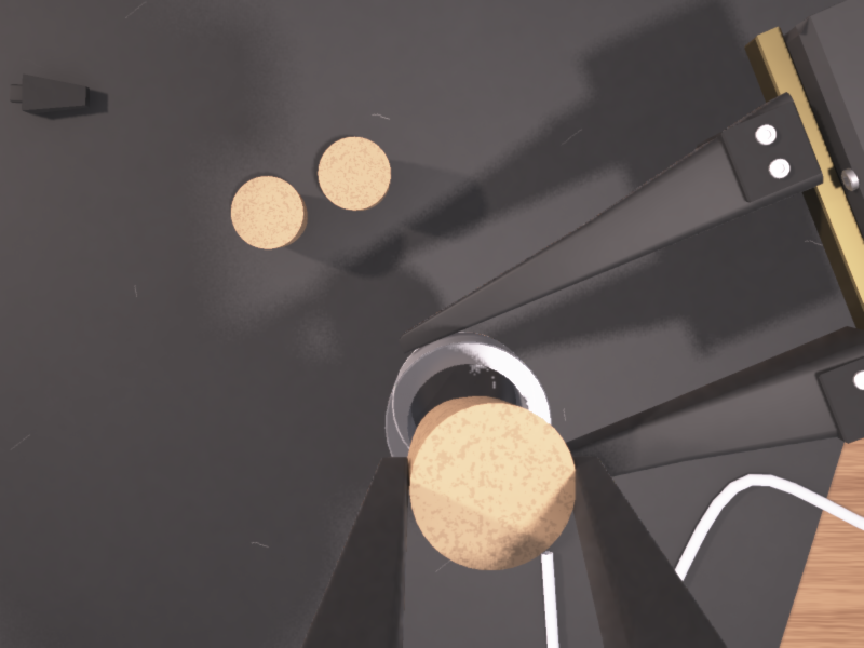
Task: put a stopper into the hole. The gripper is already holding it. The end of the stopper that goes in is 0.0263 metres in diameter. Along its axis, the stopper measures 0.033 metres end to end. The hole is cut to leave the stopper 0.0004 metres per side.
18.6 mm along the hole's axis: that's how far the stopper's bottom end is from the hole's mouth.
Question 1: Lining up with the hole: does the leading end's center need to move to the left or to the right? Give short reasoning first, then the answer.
Leading end at (465, 451), hole at (468, 425)
Gap along the axis ≈ 18.6 mm
Pushed straight in, it lands at (462, 435)
Its miss has a component of 6.4 px to the left
Scale that way ≈ 4.54 px/mm
Offset = 6.4 / 4.54 = 1.4 mm
Answer: right
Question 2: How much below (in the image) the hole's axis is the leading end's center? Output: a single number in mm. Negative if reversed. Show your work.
Leading end at (465, 451), hole at (468, 425)
Gap along the axis ≈ 18.6 mm
Pushed straight in, it lands at (462, 435)
Its miss has a component of 10.8 px toward the bottom of the picture
Scale that way ≈ 4.5 px/mm
Offset = 10.8 / 4.5 = 2.4 mm
Answer: 2.4
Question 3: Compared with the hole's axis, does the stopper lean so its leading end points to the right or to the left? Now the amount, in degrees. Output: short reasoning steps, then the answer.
Leading end at (465, 451)
30 mm back along its center line: (490, 483)
If it were straight, that would be at (471, 485)
The difference has a component of 19.4 px to the right
At about 5.95 px/mm, that's 19.4 / 5.95 = 3.3 mm
Its tail end leans asin(3.3 / 30) = 6° that way, so its leading end points to the left
Answer: left, 6°
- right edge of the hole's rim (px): (529, 425)
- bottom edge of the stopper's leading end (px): (465, 505)
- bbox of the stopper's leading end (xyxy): [410, 397, 518, 505]
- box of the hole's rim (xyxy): [407, 364, 529, 485]
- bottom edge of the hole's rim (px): (468, 485)
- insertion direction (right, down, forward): [0.00, -0.05, 1.00]
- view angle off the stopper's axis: 13°
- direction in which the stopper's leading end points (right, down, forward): [-0.11, -0.04, 0.99]
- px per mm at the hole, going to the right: 4.5
